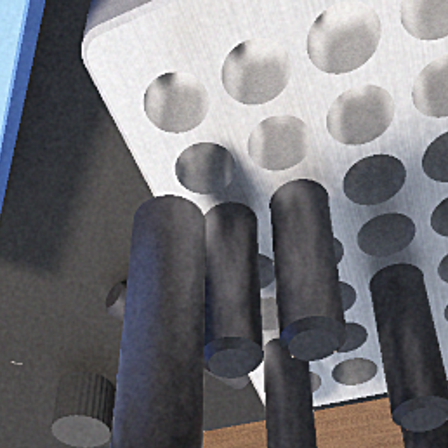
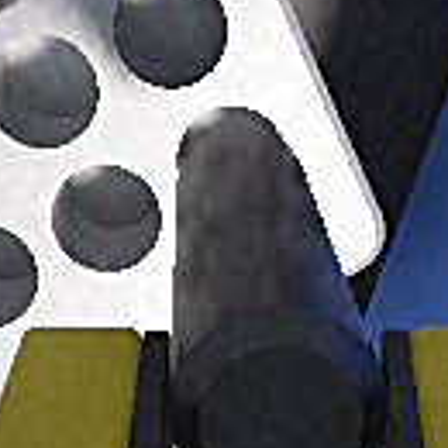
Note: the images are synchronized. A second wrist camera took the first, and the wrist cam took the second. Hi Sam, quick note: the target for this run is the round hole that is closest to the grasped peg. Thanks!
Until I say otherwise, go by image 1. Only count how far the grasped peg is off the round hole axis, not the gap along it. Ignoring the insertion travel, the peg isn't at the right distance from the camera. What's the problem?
It's too far from the camera.
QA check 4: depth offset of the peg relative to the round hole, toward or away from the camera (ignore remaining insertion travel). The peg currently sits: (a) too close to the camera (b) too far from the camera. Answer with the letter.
b
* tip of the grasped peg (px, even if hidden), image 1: [169, 218]
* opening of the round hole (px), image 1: [176, 103]
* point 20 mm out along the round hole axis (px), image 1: [173, 157]
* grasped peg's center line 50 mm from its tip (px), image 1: [158, 418]
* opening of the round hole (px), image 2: [231, 160]
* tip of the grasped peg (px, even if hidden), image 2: [241, 188]
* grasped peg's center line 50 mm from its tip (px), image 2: [263, 316]
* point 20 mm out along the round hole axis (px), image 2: [236, 191]
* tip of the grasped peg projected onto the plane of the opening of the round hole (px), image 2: [231, 134]
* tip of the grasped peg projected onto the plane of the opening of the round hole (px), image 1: [175, 117]
